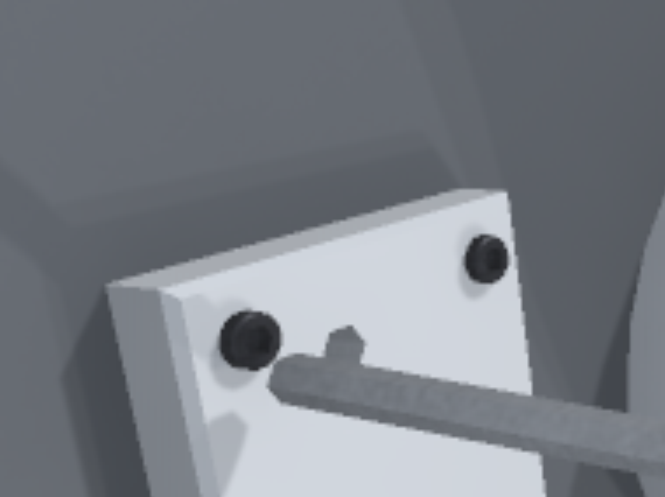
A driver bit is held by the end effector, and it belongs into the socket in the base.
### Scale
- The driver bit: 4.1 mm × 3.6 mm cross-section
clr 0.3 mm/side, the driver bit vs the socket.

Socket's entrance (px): [344, 351]
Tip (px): [286, 377]
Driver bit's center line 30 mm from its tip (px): [616, 440]
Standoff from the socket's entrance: 3.4 mm
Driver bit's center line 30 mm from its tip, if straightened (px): [614, 417]
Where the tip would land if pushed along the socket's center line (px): [252, 373]
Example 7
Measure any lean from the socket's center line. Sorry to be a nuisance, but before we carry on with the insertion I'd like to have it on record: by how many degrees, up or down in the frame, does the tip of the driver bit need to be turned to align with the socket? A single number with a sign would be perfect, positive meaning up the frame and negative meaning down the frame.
-3°
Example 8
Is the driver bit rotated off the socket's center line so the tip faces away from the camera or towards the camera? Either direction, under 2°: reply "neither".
neither
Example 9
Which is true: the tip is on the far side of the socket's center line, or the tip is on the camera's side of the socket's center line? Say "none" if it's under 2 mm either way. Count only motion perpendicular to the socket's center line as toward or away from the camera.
Camera's side
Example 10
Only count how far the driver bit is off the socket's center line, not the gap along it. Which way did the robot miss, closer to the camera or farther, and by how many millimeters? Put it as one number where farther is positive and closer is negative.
-8.7 mm
